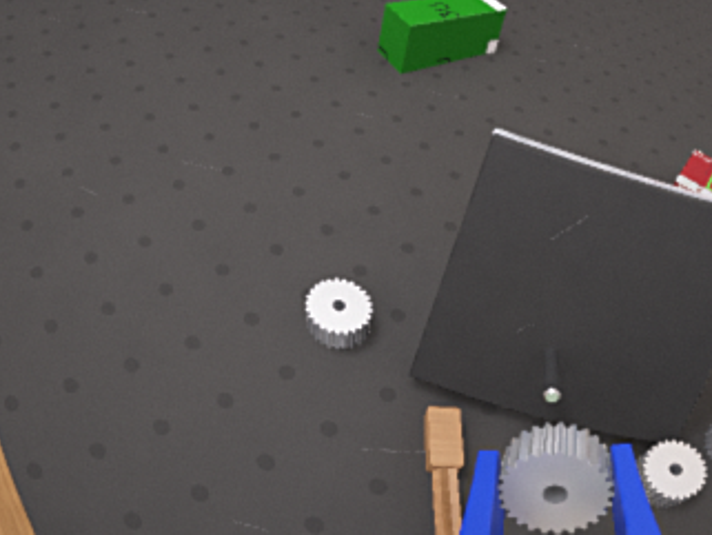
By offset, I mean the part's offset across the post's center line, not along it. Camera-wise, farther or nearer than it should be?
Nearer
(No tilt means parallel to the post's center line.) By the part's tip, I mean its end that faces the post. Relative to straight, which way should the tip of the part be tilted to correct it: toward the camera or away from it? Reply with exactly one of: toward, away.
toward
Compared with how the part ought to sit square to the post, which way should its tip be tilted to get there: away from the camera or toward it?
Toward it
